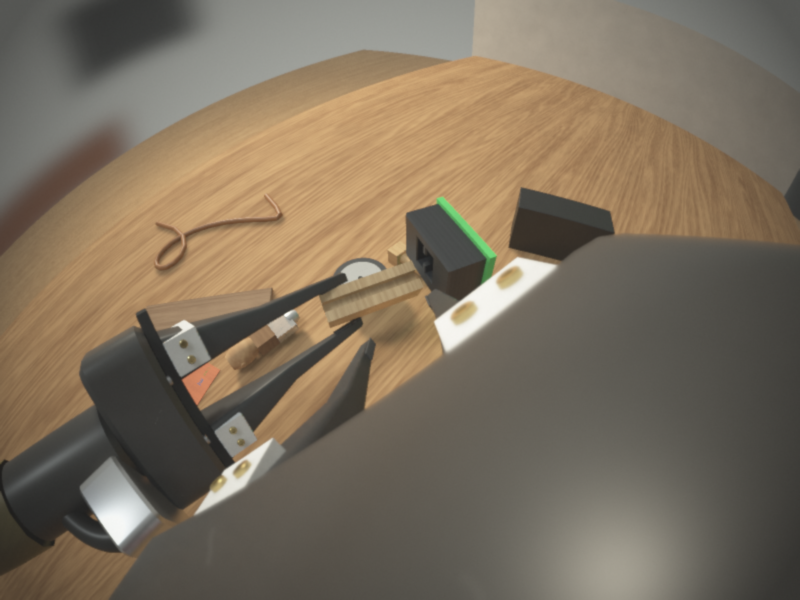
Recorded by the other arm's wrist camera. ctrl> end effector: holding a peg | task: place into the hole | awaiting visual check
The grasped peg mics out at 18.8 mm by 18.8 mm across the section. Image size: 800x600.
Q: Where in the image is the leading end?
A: [414, 278]
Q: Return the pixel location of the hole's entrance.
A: [424, 259]
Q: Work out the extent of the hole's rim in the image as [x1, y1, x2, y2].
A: [416, 238, 432, 280]
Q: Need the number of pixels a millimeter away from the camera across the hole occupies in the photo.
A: 0.5
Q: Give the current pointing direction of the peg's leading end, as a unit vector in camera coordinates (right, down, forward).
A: [0.91, -0.34, 0.24]
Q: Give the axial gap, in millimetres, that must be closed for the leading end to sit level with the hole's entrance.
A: 6.6 mm
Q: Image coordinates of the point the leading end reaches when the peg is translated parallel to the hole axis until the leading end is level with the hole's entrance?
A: [423, 275]
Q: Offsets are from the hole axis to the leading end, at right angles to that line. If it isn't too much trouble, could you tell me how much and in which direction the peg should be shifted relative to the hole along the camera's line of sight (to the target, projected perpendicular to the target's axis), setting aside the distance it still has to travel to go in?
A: 10.7 mm toward the camera
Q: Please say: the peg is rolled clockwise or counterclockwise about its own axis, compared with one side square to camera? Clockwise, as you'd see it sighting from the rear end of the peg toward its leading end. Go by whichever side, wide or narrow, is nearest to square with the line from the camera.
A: counterclockwise
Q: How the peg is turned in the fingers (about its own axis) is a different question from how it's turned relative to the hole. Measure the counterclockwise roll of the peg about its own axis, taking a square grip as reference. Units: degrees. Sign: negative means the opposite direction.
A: 30.6
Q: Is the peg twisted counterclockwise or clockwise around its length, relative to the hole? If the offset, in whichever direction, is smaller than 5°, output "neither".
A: clockwise
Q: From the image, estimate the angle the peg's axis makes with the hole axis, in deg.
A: 0.0
